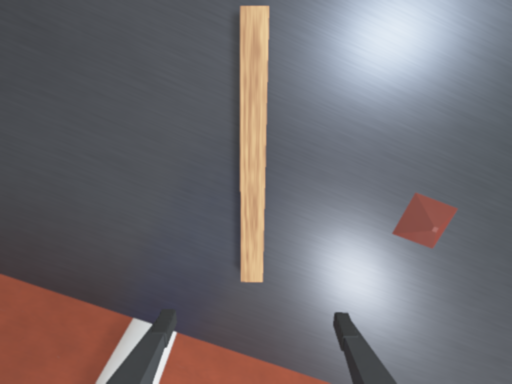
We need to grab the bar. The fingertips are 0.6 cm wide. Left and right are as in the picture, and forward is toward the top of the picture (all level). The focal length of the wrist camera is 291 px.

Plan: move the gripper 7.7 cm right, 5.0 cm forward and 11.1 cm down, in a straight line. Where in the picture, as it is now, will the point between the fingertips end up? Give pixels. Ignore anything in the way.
(350, 171)

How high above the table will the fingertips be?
3.7 cm

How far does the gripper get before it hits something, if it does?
All the way

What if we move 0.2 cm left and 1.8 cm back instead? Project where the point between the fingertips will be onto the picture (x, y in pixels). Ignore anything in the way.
(250, 344)

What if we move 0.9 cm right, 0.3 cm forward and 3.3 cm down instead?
(270, 275)
